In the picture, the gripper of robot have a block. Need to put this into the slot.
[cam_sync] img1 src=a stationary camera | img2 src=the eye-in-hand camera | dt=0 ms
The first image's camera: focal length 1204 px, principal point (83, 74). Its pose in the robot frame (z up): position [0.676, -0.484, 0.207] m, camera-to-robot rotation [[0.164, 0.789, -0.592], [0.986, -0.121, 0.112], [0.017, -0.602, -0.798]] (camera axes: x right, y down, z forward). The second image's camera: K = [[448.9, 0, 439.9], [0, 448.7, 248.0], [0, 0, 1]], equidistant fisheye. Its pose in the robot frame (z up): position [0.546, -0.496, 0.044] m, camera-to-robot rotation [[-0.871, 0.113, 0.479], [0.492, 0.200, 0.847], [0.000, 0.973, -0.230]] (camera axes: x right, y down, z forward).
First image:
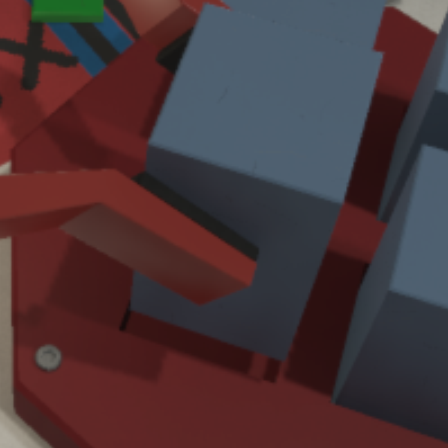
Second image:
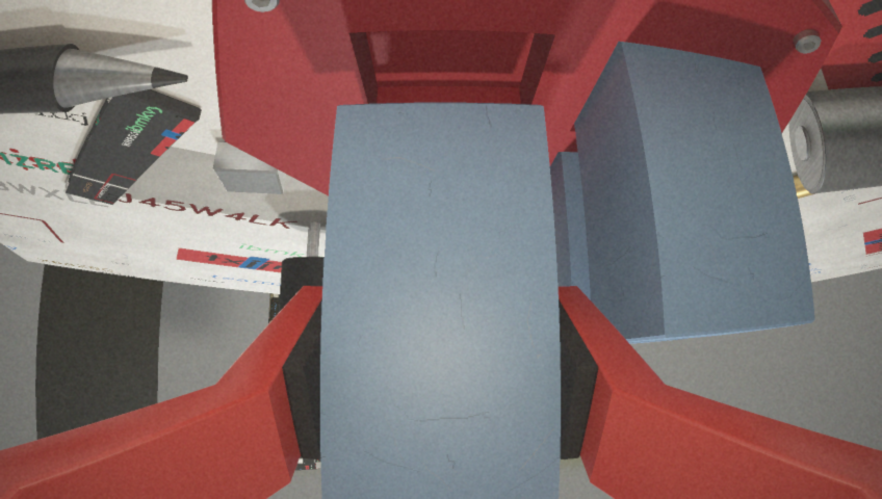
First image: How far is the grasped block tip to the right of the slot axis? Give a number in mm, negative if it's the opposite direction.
+0.9

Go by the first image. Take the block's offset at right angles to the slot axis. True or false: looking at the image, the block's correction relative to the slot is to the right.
False

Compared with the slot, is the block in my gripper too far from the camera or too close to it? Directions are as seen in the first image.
It's too close to the camera.

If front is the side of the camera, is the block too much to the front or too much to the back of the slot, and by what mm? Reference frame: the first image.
Too much to the front, 1.9 mm.

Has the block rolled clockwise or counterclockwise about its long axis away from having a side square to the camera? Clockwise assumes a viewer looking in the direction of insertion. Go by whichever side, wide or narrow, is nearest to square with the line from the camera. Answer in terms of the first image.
Clockwise
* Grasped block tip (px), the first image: (228, 268)
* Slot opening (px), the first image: (219, 287)
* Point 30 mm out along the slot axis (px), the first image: (237, 206)
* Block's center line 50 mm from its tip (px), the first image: (266, 109)
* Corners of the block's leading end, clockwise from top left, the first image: (177, 183), (321, 228), (284, 362), (129, 310)
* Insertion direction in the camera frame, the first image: [-0.02, 0.60, 0.80]
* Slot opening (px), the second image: (450, 86)
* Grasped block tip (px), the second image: (440, 146)
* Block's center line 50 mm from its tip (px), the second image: (440, 466)
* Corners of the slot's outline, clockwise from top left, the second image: (348, 32), (555, 34), (522, 129), (375, 128)
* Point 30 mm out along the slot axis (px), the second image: (452, 257)
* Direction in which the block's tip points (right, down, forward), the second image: [0.00, -0.97, 0.23]
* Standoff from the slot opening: 11.2 mm
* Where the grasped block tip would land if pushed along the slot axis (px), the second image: (440, 89)
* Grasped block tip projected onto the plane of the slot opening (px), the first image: (221, 296)
